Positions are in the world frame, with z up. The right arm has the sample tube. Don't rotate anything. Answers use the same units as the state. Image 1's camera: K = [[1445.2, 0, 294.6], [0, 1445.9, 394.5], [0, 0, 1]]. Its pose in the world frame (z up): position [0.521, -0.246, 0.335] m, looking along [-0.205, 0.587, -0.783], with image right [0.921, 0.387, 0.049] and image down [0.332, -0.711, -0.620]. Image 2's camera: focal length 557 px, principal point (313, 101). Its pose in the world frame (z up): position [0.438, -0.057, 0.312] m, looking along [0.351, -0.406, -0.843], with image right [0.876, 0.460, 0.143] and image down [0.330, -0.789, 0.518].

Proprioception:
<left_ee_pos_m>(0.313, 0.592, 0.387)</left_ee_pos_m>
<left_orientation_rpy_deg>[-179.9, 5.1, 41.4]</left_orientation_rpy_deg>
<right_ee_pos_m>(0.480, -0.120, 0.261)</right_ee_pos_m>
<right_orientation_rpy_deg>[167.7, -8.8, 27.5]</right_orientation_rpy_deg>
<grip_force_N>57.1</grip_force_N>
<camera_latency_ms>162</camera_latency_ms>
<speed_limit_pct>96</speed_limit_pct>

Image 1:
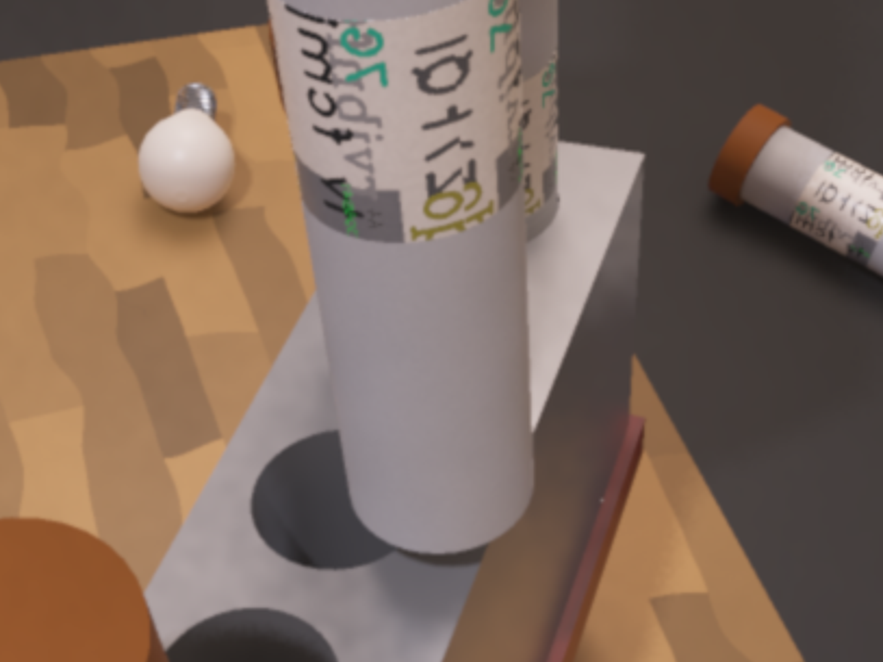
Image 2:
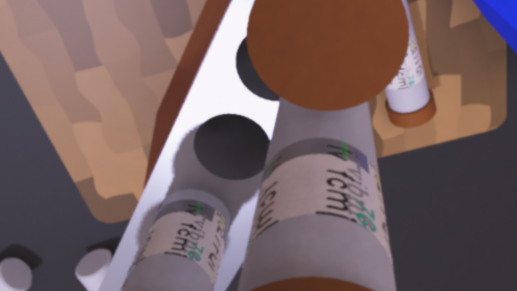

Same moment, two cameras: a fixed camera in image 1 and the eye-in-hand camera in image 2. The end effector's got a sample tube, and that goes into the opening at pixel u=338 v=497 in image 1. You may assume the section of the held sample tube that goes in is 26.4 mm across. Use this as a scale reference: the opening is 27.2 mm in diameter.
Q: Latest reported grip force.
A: 57.1 N
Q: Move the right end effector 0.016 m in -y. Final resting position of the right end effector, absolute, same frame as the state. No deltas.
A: (0.480, -0.136, 0.261)
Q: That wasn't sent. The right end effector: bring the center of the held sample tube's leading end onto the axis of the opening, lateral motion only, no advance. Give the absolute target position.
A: (0.464, -0.121, 0.258)
